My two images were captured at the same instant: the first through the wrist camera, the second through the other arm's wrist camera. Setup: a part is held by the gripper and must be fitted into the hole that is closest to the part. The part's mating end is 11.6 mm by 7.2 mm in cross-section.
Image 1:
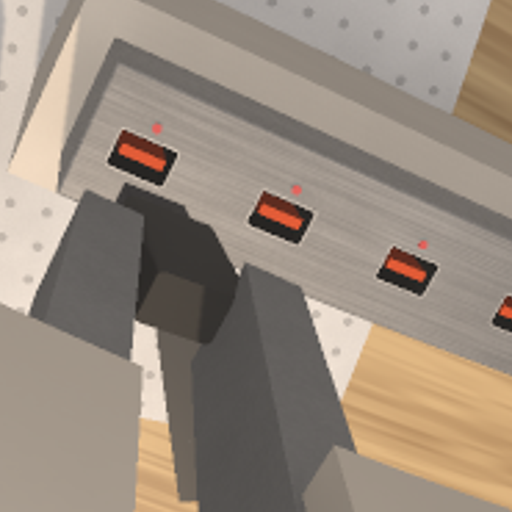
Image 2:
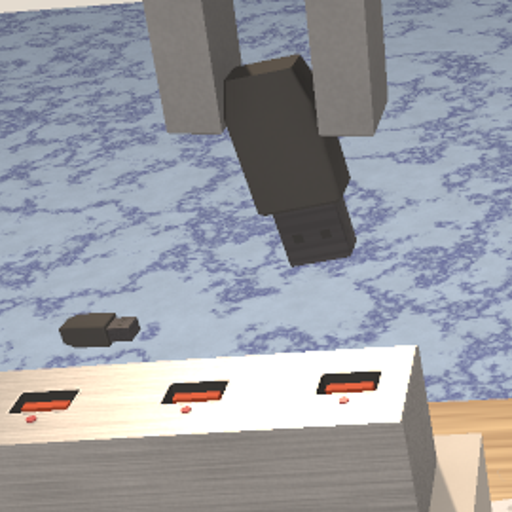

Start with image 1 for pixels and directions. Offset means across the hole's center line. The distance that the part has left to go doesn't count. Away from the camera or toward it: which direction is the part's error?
Away from the camera.
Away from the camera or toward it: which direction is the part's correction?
Toward the camera.
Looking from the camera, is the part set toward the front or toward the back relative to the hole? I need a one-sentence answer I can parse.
It is set toward the back.
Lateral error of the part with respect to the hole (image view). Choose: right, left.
Left
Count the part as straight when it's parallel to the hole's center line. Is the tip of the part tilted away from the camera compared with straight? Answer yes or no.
no
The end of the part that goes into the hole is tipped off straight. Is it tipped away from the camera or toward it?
toward
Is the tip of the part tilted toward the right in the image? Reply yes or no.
no
